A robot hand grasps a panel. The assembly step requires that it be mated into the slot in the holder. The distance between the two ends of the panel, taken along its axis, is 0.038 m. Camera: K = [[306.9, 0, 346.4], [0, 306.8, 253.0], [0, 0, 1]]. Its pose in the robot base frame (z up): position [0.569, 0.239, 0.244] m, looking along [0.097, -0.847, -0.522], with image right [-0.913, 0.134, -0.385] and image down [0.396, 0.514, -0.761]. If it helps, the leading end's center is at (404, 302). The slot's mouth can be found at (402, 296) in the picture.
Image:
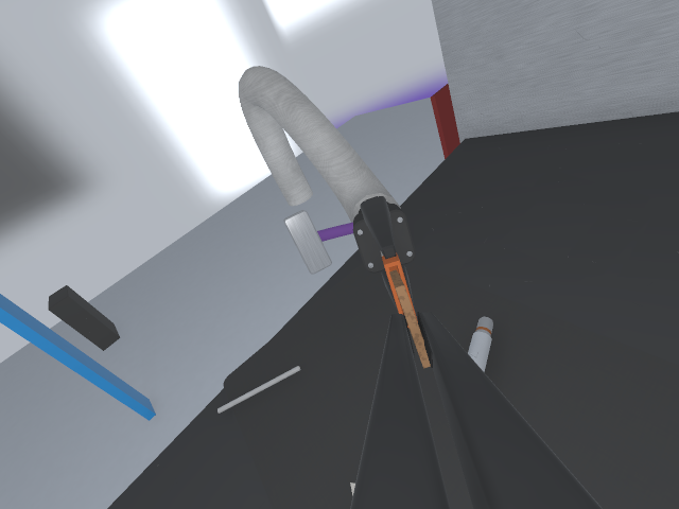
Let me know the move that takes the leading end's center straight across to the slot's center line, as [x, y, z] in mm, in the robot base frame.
[0.0, 0.0, 0.0]
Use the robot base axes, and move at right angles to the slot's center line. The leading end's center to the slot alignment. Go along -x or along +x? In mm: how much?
0 mm
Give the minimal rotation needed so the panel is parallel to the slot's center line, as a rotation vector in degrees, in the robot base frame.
[-11, 1, -2]
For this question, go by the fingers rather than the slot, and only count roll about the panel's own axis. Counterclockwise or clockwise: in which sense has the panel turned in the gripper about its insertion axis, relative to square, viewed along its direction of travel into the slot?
Counterclockwise
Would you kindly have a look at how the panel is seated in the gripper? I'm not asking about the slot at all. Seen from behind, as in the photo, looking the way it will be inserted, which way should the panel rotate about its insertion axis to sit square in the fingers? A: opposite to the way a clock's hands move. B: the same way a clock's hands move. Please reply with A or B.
B
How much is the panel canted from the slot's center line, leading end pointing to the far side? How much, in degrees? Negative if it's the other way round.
11
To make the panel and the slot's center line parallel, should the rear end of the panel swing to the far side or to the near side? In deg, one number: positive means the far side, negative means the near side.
11
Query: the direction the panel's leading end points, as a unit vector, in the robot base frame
[-0.02, -0.89, -0.45]
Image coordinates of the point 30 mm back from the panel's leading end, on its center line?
(411, 321)
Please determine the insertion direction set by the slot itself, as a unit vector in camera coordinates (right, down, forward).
[0.03, -0.30, 0.95]
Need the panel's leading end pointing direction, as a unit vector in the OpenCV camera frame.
[0.07, -0.12, 0.99]
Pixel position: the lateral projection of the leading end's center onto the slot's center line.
(404, 302)
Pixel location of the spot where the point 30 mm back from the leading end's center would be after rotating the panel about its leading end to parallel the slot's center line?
(413, 332)
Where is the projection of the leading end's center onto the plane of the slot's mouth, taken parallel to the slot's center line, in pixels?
(402, 296)
